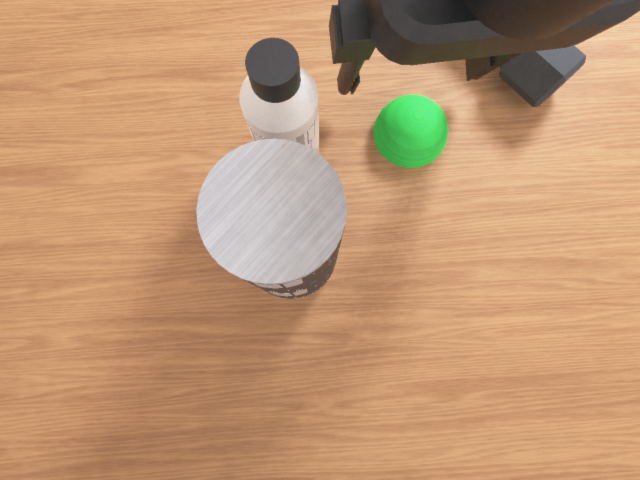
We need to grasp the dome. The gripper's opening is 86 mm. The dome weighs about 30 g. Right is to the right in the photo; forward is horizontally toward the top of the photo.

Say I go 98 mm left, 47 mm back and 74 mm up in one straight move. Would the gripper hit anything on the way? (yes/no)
yes
